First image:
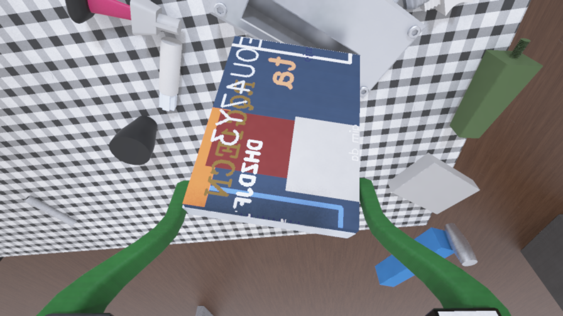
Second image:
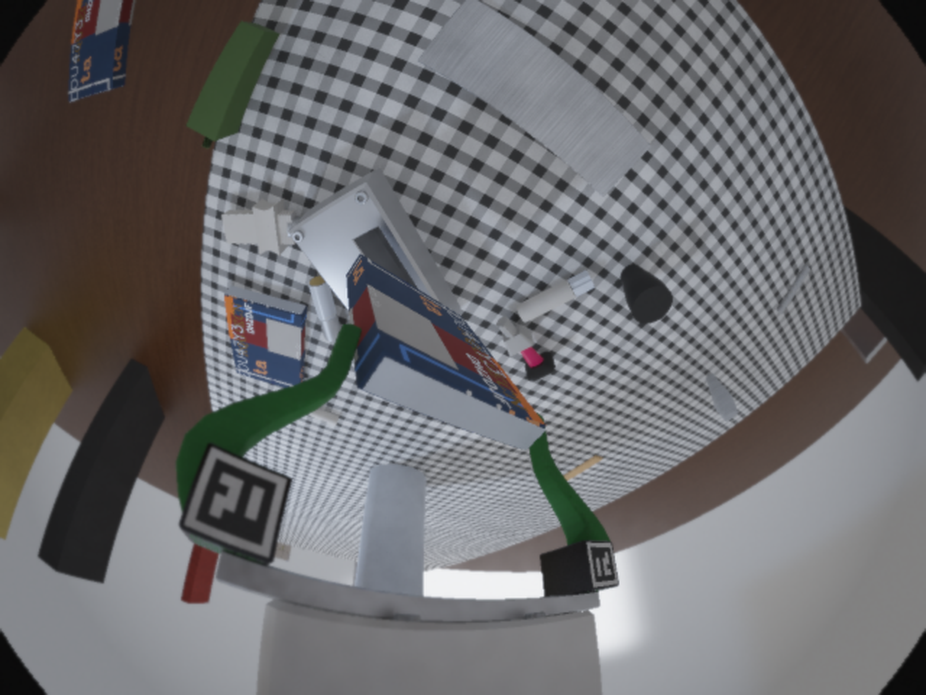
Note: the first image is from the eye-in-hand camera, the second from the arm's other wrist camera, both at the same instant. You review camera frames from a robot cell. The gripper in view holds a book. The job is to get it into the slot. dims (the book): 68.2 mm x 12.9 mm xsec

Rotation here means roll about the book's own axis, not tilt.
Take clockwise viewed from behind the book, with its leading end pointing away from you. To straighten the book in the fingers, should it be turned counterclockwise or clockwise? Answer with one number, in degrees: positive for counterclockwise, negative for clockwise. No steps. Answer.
4
